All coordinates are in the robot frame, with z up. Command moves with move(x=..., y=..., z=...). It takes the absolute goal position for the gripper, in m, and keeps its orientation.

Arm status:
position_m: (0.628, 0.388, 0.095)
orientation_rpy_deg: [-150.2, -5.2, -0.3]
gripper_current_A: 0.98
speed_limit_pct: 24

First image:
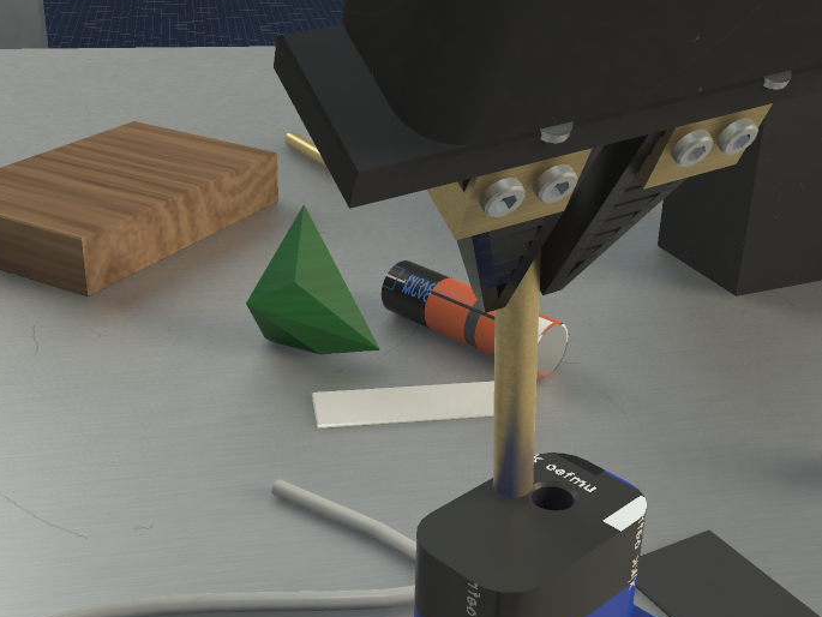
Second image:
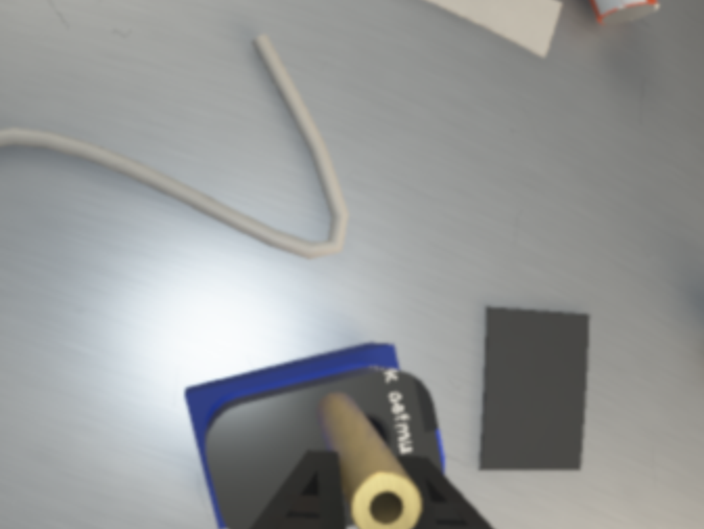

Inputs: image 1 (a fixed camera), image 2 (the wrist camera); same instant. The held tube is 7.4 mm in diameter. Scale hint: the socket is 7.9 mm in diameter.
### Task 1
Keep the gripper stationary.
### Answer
move(x=0.628, y=0.388, z=0.095)
